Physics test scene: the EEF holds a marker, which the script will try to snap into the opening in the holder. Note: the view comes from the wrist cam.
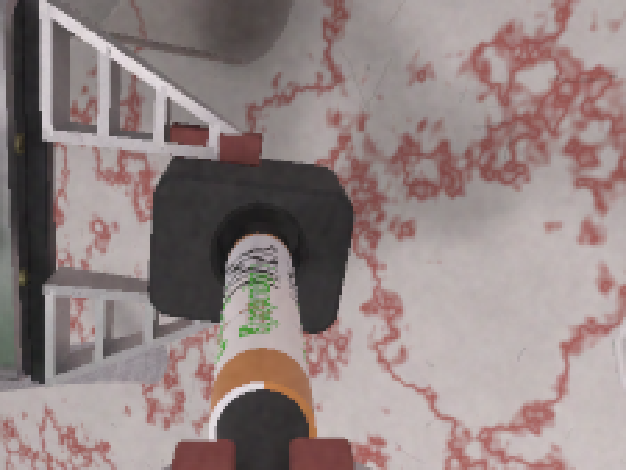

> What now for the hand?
Shift the marker 3.0 mm down in the image. Then guide it straight in.
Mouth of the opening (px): (259, 254)
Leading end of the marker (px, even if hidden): (259, 253)
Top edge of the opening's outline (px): (259, 208)
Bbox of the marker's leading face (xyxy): [232, 225, 286, 280]
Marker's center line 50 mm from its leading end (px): (260, 316)
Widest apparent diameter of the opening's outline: 90 px
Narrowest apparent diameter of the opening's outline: 87 px
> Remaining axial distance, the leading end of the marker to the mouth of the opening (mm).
Unclear when looking along the axis: probably 7 to 31 mm. A side view would help.
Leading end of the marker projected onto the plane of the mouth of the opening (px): (259, 242)
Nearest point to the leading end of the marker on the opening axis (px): (259, 266)
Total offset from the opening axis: 3.0 mm
